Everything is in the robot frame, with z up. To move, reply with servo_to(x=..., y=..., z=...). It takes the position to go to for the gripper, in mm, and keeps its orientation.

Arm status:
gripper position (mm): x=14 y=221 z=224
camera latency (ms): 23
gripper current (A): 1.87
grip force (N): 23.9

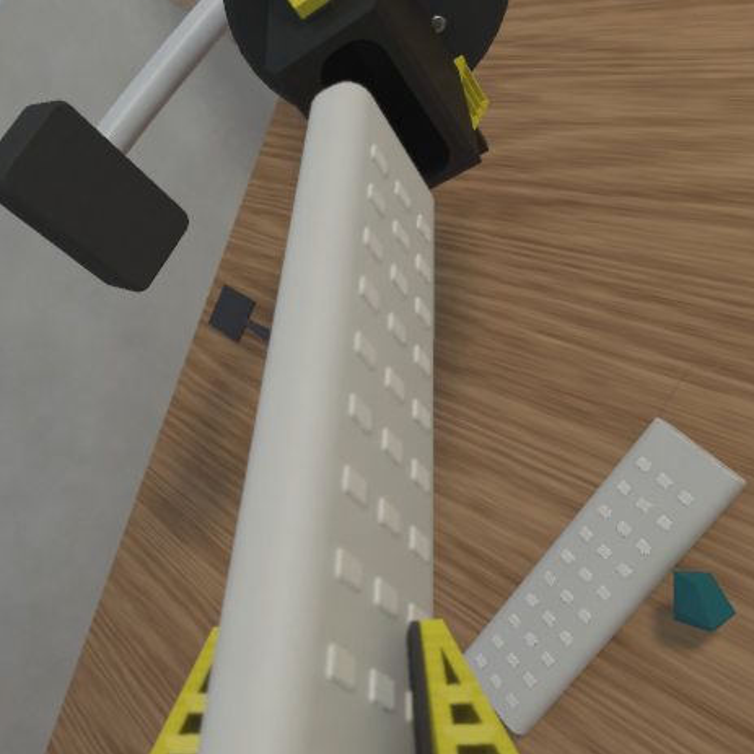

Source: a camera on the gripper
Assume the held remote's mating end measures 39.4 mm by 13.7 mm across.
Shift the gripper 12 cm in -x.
servo_to(x=-106, y=221, z=224)
